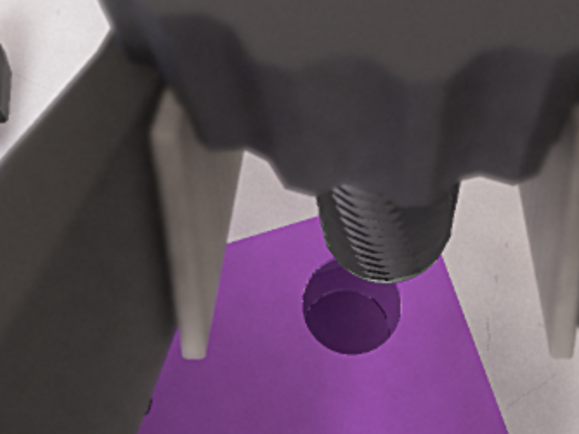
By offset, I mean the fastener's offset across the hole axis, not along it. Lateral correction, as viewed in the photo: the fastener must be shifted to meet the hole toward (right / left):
Left
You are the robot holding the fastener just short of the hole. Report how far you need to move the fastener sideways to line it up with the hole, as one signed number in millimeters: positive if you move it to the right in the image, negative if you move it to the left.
-1.4 mm
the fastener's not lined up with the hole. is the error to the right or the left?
to the right
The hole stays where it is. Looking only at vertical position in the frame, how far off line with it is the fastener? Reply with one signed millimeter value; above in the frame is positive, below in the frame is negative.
-4.7 mm
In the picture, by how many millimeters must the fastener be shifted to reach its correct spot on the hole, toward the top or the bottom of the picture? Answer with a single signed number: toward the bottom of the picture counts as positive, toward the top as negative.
-4.7 mm
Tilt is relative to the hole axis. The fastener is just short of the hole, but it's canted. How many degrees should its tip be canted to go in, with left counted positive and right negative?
+4.4°
